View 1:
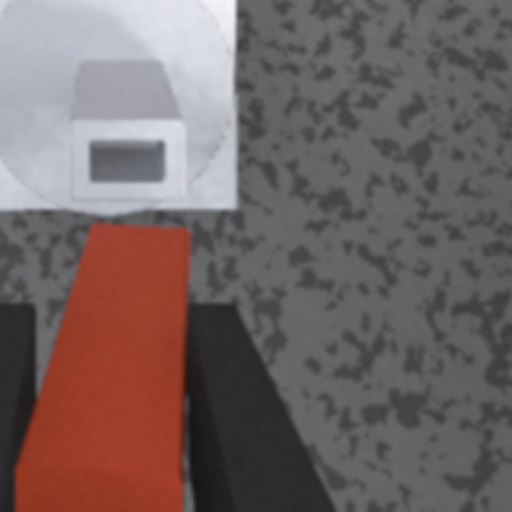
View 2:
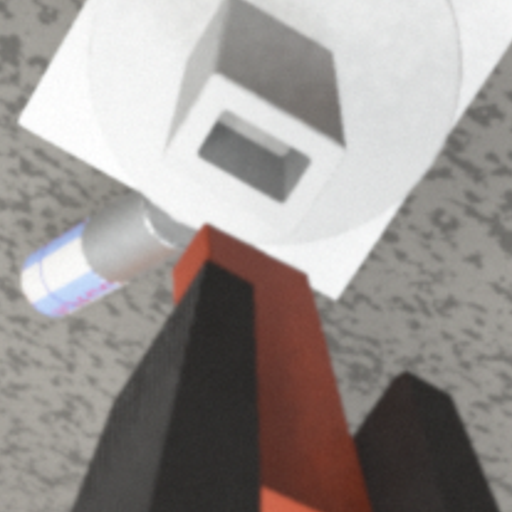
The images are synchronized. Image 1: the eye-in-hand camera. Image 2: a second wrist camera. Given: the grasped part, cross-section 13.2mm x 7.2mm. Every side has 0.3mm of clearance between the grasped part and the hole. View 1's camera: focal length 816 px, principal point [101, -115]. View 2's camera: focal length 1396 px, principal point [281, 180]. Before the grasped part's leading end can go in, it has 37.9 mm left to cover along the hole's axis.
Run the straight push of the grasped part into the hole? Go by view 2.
Not yet. Tilt the grasped part's rear end 6° to the left and 3° toward the viewer, pivoting on its tip. Shift the grasped part 0.7 mm to the right. Then slide it straight in.
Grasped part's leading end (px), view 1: [139, 252]
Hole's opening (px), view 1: [127, 161]
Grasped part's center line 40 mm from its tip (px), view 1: [106, 462]
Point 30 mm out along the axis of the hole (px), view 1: [133, 231]
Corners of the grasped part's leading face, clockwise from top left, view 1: [90, 223], [188, 228], [188, 281], [90, 276]
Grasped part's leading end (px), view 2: [241, 274]
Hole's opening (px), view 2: [254, 157]
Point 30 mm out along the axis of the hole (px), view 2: [249, 243]
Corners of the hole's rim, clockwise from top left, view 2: [223, 106], [314, 159], [283, 206], [193, 155]
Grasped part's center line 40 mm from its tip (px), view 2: [278, 498]
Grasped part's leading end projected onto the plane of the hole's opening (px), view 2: [248, 159]
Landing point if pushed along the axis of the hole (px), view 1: [129, 157]
